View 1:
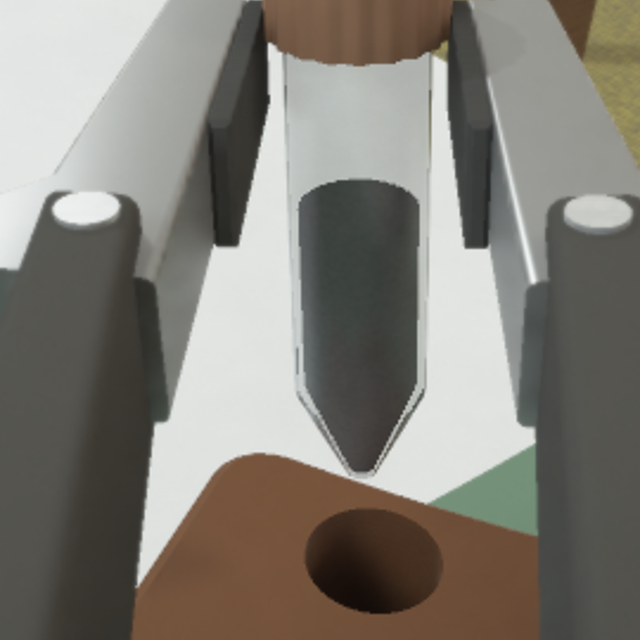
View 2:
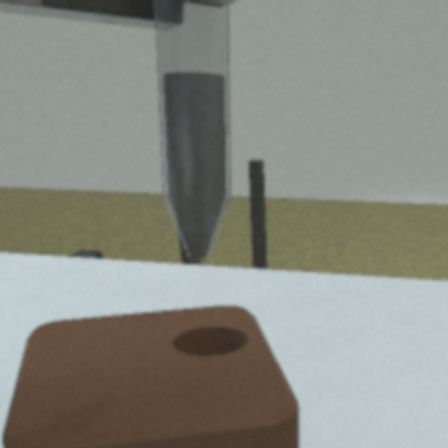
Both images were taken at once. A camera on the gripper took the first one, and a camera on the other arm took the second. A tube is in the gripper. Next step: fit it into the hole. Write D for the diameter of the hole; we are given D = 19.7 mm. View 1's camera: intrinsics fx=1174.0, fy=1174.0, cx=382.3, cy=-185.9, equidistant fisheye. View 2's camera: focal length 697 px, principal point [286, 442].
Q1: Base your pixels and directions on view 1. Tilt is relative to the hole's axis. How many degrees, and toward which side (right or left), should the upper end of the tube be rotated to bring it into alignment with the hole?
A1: 8.5° to the right
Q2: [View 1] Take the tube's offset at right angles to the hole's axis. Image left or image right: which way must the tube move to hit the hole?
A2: Image right
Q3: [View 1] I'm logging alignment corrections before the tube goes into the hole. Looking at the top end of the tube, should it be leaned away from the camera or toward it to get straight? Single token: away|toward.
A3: toward
